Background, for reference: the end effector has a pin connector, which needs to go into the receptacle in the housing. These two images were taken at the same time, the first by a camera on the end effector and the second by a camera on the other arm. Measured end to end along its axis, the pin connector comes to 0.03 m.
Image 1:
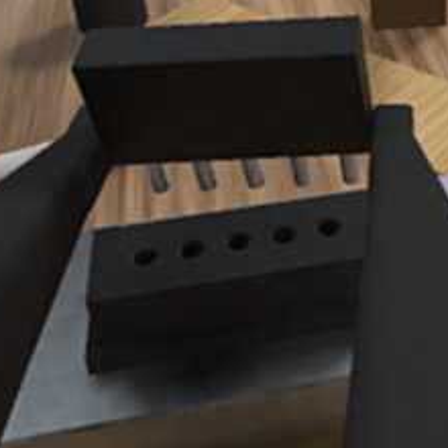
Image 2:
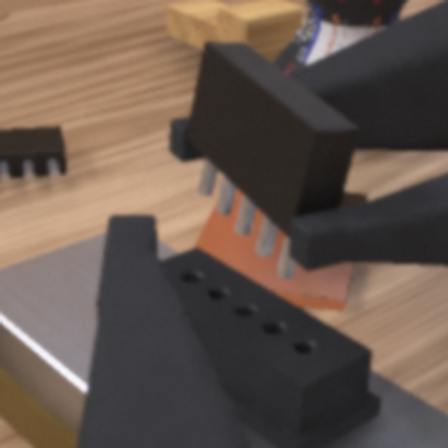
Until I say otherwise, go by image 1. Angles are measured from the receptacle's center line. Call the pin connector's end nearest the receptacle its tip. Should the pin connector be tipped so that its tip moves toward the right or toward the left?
Its tip should move toward the left.
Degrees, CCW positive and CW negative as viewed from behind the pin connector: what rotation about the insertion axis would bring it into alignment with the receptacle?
13°
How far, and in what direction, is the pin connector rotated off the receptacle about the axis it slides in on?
13 degrees clockwise
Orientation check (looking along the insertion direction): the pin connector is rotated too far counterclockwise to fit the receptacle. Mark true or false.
False
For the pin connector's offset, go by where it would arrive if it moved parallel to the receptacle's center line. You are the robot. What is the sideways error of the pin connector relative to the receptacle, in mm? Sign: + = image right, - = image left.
+4.3 mm
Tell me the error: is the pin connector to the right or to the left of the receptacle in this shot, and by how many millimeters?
To the right, 4.3 millimeters
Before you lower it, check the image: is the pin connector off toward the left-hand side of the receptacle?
No
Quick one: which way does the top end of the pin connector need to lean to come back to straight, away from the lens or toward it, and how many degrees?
Away from the lens, 7°
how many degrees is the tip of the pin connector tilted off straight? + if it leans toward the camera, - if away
-7°
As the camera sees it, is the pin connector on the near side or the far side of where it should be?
the near side
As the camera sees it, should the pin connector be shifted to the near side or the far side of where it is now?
the far side
